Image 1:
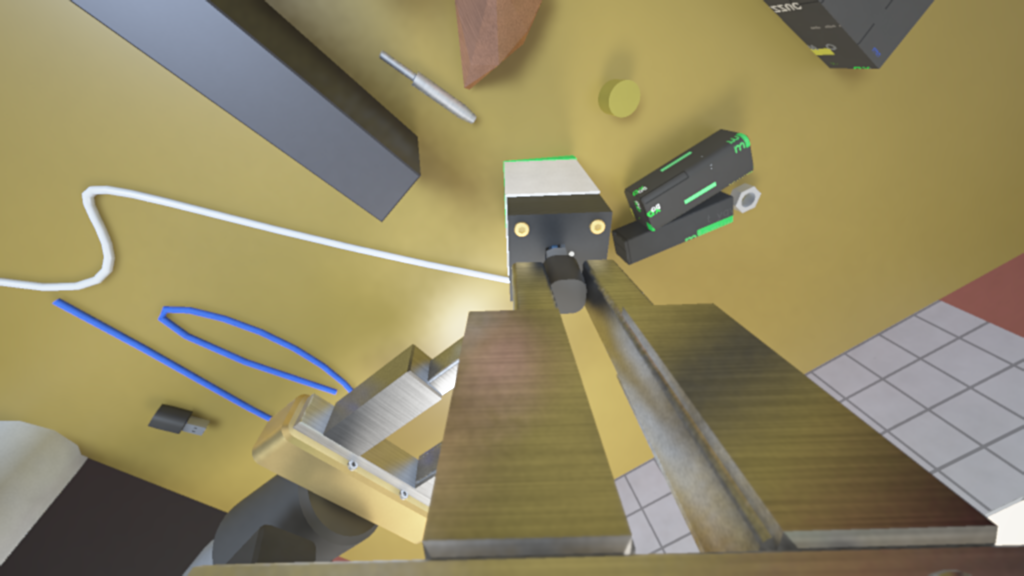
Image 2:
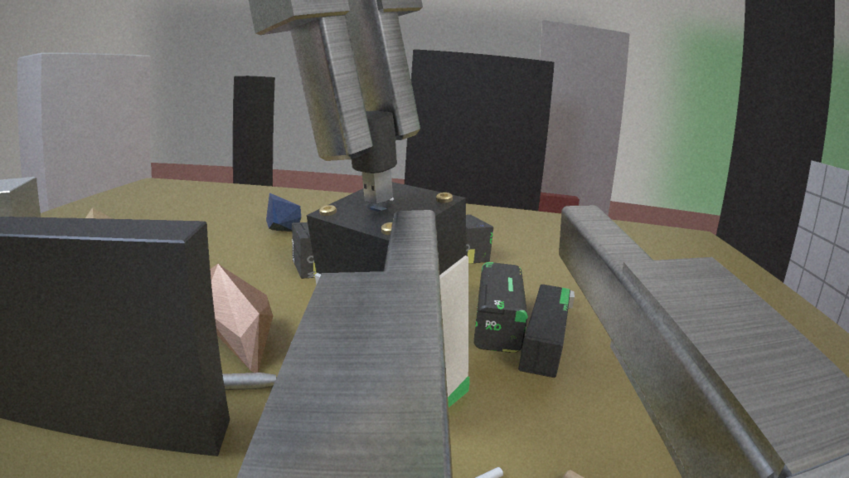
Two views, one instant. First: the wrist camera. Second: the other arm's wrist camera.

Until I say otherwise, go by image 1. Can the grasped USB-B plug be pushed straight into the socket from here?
Yes. It's lined up and straight, so push it straight in.
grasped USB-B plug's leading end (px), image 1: (555, 256)
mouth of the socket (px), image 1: (554, 254)
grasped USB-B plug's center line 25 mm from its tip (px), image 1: (564, 289)
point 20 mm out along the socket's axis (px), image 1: (561, 279)
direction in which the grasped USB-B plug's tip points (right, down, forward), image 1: [-0.01, -0.52, 0.86]
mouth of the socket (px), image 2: (378, 205)
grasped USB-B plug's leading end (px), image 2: (377, 199)
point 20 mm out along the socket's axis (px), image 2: (373, 151)
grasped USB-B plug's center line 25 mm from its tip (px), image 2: (371, 129)
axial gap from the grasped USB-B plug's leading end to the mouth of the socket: 2 mm
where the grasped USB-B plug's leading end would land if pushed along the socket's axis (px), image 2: (378, 205)
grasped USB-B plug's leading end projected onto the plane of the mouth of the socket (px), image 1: (554, 254)
